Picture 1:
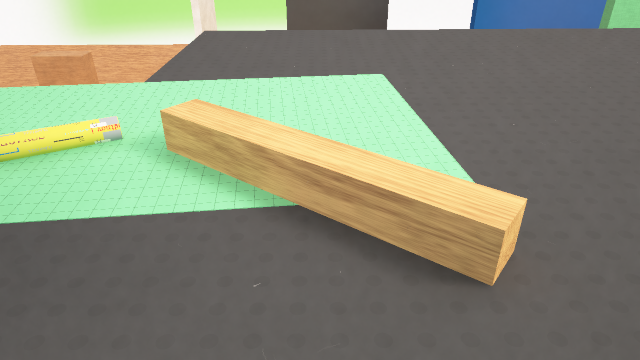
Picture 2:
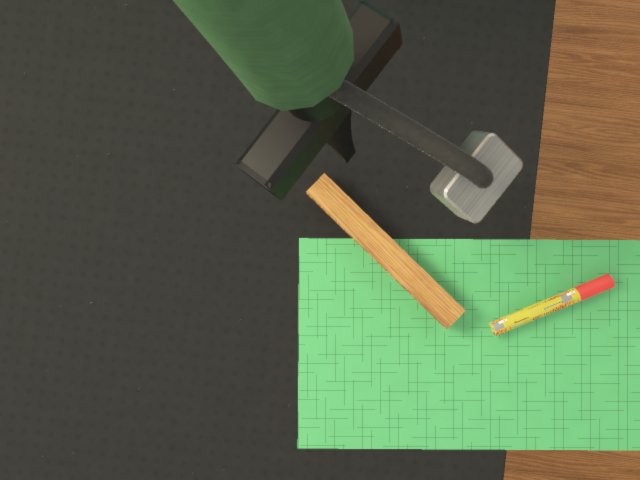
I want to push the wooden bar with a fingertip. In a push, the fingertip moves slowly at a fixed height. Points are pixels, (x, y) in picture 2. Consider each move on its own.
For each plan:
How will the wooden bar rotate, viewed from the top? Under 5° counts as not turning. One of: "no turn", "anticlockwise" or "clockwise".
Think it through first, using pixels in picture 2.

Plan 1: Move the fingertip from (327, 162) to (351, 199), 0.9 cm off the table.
Center of mass: (384, 250)
The line of the push goes through the center of mass.
That leaves almost no lever to turn it.
Answer: no turn

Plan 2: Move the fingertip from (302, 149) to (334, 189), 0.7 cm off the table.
Center of mass: (384, 250)
Looking along the push, its line passes 0.1 cm right of the center of mass.
That leaves almost no lever to turn it.
Answer: no turn

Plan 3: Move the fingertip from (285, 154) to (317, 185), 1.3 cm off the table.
Center of mass: (384, 250)
The line of the push goes through the center of mass.
That leaves almost no lever to turn it.
Answer: no turn
